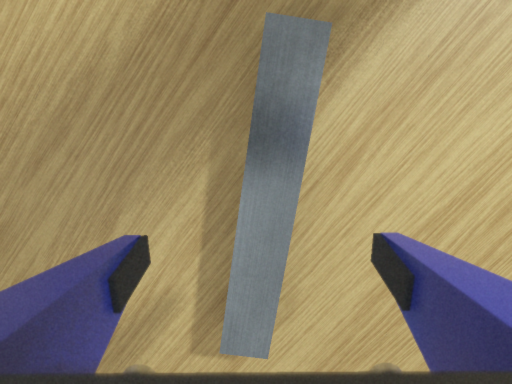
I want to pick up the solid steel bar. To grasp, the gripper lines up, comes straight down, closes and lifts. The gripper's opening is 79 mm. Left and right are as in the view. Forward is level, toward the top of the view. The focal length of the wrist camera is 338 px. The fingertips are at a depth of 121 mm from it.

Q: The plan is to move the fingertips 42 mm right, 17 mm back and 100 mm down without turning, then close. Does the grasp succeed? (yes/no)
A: no

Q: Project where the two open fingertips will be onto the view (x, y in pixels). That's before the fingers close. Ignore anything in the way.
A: (262, 202) and (383, 201)

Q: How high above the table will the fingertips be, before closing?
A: 16 mm

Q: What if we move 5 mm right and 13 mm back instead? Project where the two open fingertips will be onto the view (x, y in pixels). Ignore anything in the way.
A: (166, 282) and (380, 280)

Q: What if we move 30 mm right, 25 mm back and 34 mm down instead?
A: (239, 263) and (406, 261)

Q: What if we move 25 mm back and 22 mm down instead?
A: (170, 276) and (349, 275)

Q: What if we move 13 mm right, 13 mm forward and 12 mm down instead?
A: (190, 204) and (400, 201)
